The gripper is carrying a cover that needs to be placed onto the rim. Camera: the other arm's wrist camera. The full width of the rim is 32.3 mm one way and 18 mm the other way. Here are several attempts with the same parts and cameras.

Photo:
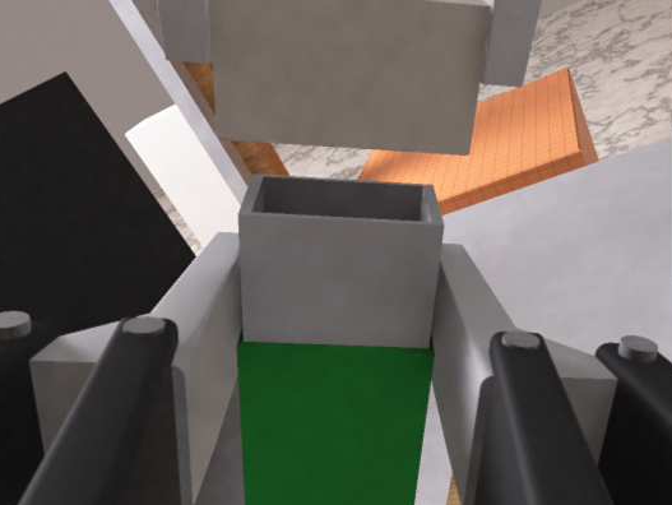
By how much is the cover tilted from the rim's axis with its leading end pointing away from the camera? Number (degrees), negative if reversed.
0.0

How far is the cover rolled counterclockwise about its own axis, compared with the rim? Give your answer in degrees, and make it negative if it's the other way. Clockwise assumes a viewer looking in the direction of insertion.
0.0

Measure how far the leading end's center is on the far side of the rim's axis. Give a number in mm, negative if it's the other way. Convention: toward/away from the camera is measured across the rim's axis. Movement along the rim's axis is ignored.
0.0

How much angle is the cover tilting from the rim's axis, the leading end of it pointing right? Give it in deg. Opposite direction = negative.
0.0
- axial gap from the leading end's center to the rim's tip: 12.1 mm

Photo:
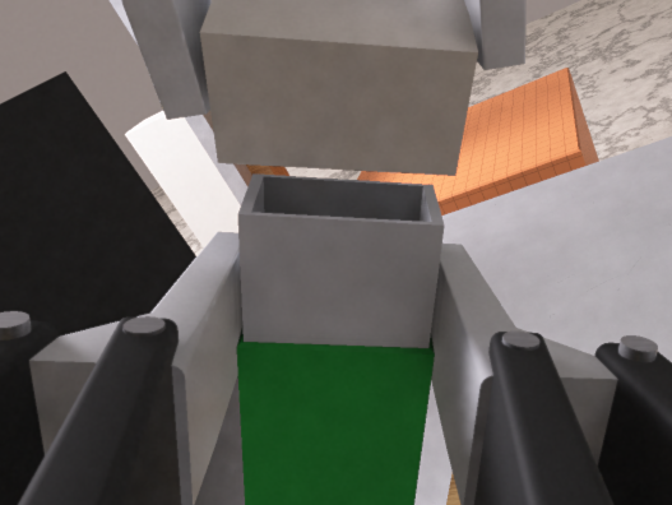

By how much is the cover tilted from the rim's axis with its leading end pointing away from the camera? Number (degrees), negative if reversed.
16.2

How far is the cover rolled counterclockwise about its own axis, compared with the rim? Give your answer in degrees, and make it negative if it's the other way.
0.0

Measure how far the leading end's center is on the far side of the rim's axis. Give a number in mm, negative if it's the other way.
3.8

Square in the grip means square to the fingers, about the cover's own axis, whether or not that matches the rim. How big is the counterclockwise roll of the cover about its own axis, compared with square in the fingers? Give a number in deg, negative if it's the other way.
-3.6

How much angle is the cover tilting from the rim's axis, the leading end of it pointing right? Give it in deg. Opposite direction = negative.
0.5
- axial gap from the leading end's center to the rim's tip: 10.3 mm

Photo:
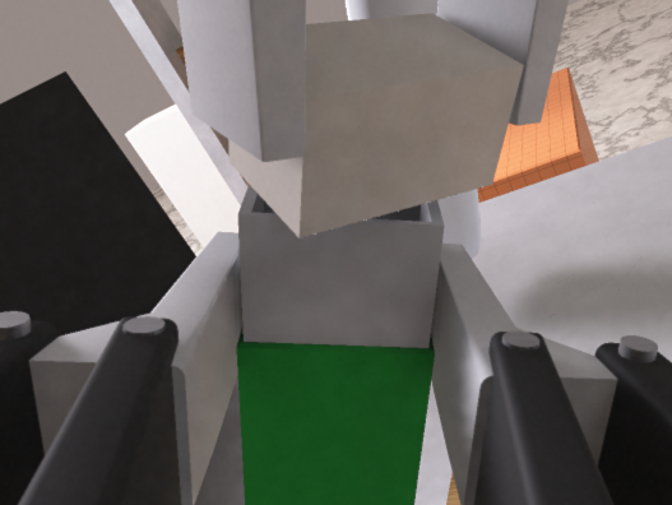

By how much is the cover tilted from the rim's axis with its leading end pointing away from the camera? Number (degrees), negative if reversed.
10.0

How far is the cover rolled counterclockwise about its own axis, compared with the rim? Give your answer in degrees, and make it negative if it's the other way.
33.6

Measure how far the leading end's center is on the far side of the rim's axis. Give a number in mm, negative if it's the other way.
-2.6

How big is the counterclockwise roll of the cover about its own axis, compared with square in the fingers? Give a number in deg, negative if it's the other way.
0.3

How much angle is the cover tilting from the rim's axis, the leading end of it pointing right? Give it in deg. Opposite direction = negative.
-2.8
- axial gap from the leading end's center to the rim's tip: 5.2 mm

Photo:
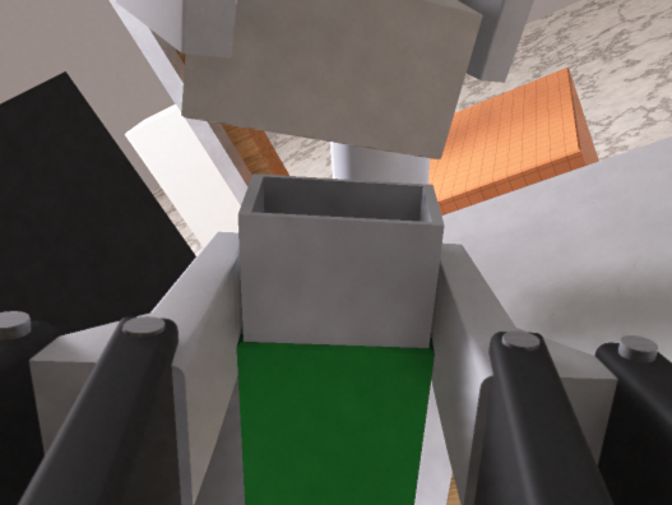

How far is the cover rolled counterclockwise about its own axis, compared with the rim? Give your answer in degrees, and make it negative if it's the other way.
10.1

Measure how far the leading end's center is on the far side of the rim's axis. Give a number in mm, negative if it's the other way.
-3.3

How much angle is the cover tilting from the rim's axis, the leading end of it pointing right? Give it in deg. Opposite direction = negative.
-9.1
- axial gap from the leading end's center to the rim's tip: 14.4 mm

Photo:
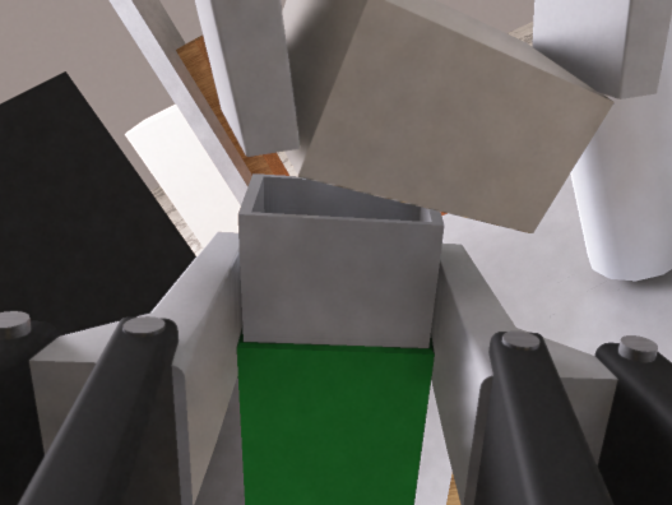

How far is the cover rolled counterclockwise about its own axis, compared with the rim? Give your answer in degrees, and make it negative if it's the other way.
21.1

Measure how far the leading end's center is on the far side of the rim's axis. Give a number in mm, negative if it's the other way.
-17.2

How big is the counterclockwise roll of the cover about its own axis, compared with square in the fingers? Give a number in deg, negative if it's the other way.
2.0

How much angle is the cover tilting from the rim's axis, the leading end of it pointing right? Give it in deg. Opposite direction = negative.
-20.0
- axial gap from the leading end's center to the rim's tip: 11.9 mm

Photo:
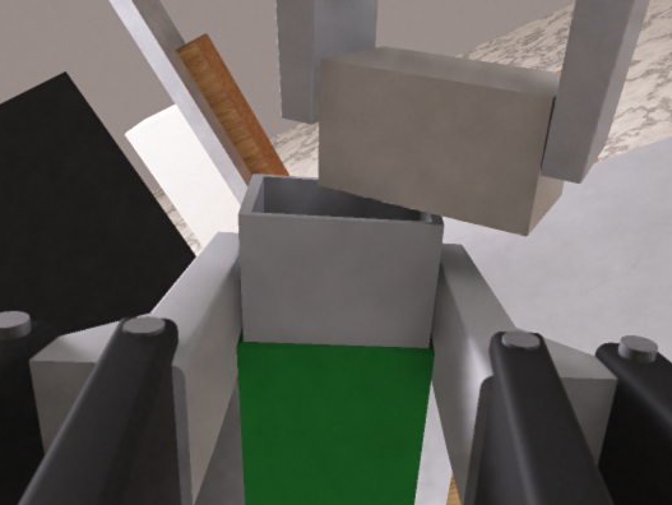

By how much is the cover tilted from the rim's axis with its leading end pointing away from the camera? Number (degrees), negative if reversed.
-2.1

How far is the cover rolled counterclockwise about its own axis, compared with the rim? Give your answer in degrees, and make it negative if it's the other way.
-28.8

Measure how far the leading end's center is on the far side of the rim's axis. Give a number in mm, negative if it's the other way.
3.0

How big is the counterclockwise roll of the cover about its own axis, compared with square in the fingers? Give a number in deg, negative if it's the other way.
-1.3

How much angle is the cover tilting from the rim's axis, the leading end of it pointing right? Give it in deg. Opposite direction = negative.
0.4
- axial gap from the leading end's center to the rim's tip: 1.5 mm

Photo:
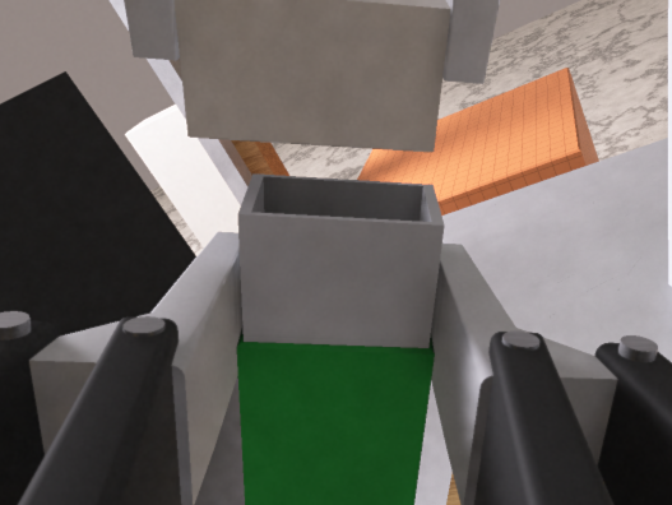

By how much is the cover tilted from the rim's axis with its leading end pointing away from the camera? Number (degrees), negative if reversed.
3.3

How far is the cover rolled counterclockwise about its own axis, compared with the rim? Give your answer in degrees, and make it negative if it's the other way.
0.0

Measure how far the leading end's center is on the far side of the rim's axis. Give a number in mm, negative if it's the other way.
3.5

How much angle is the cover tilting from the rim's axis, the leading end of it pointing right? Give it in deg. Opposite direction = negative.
0.2
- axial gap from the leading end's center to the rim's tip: 11.7 mm

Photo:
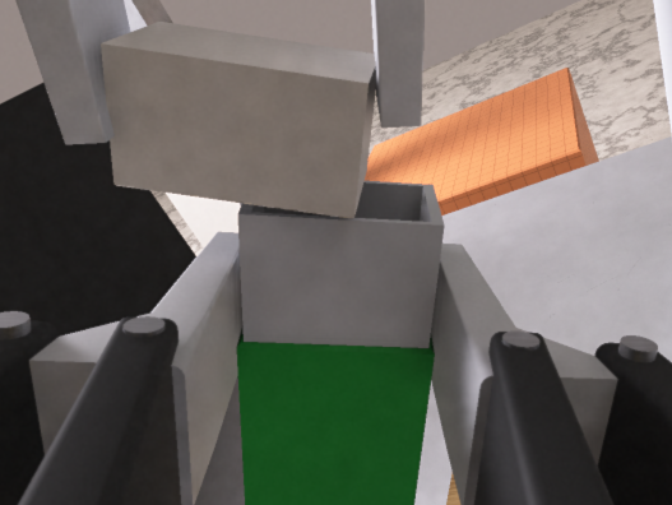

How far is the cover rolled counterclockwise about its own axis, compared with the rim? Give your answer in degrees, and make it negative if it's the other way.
-5.8

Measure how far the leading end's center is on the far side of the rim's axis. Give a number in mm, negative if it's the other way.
2.2

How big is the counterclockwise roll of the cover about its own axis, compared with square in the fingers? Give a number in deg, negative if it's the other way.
-6.3

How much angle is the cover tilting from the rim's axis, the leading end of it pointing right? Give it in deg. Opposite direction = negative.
-2.8
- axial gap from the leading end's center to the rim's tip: 2.1 mm
